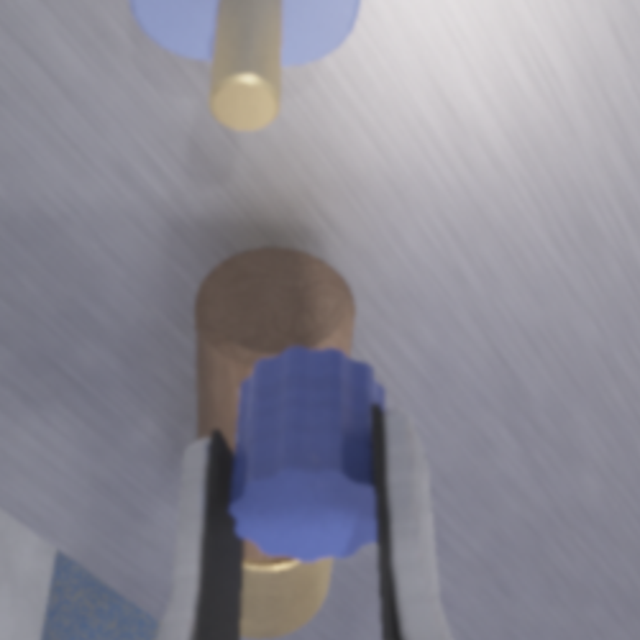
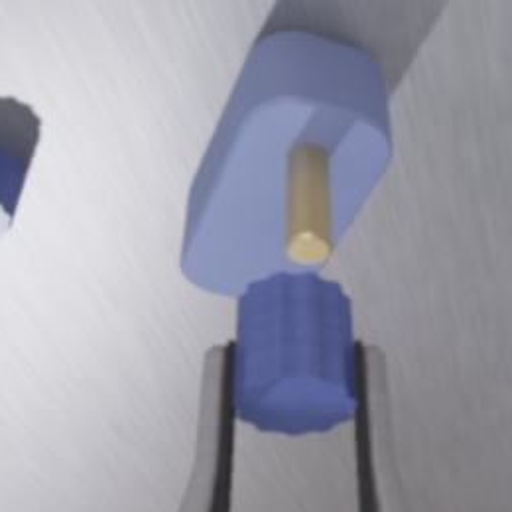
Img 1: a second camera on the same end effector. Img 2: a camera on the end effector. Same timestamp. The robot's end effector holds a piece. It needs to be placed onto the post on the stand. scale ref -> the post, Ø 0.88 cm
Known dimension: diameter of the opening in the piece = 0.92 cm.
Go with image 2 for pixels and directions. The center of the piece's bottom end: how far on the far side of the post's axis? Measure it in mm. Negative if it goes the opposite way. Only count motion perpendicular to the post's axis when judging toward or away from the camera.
-21

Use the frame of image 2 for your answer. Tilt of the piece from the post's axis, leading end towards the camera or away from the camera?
towards

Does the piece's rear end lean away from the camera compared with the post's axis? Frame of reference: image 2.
yes
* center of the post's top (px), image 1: (244, 106)
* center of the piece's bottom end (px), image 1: (312, 394)
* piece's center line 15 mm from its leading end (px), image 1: (309, 506)
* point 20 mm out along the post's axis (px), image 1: (237, 223)
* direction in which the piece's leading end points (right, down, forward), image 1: [0.02, -0.64, 0.77]
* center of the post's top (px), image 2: (308, 251)
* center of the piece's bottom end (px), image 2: (294, 304)
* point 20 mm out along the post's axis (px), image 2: (310, 340)
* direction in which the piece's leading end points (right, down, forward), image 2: [-0.01, -0.73, 0.69]
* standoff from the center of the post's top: 28 mm
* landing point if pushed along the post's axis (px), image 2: (294, 169)
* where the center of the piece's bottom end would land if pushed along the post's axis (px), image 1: (311, 219)
